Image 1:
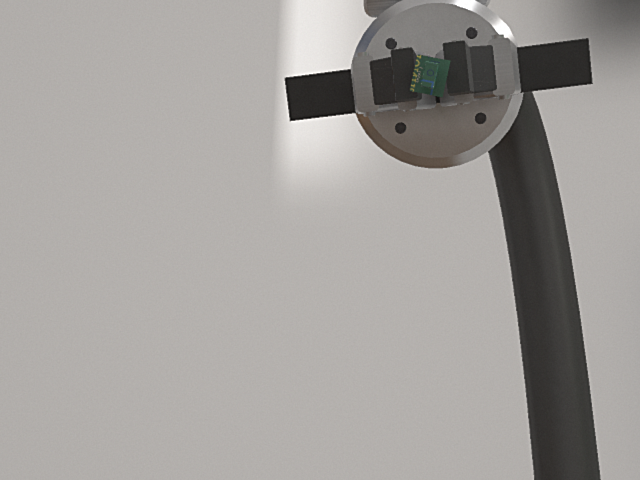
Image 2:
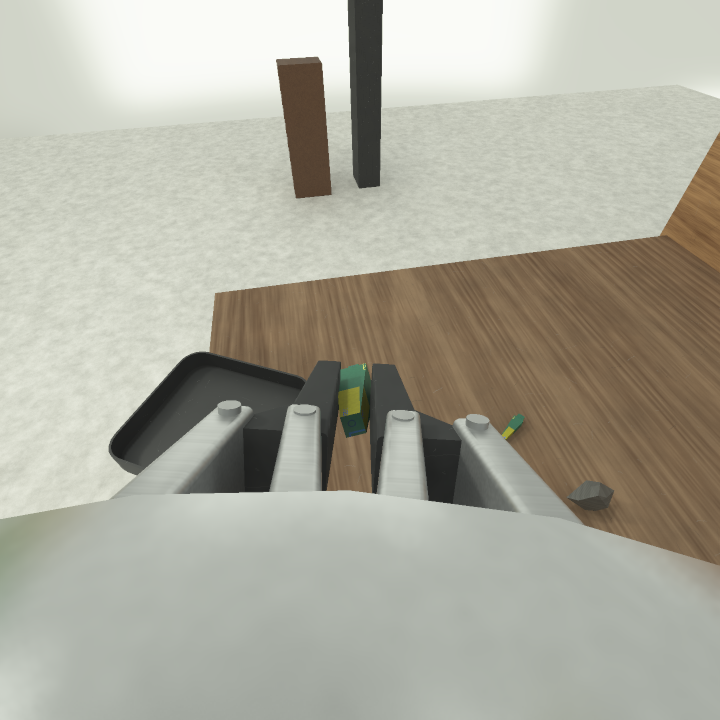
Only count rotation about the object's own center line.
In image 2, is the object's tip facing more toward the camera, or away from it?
Away
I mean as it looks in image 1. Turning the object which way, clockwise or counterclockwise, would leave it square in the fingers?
Counterclockwise
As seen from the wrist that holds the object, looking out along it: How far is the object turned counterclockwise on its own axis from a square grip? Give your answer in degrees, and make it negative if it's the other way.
18
